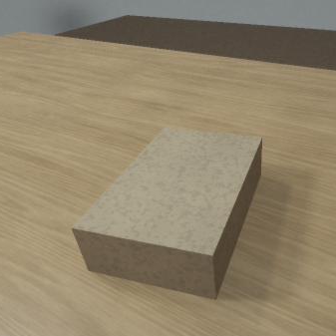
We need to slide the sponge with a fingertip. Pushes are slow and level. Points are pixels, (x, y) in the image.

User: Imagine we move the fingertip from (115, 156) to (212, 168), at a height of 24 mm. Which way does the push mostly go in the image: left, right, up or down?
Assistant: right

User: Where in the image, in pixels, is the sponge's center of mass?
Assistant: (185, 196)

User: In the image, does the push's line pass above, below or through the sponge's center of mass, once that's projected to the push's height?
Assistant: Above it

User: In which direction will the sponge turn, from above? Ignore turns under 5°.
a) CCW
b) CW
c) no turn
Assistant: b
